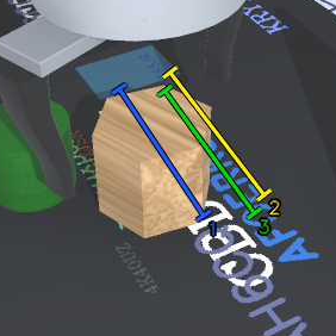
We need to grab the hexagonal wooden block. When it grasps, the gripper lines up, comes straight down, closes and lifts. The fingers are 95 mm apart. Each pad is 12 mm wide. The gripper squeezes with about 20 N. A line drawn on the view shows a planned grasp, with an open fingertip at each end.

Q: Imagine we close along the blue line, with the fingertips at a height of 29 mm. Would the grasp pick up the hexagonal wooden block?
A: Yes
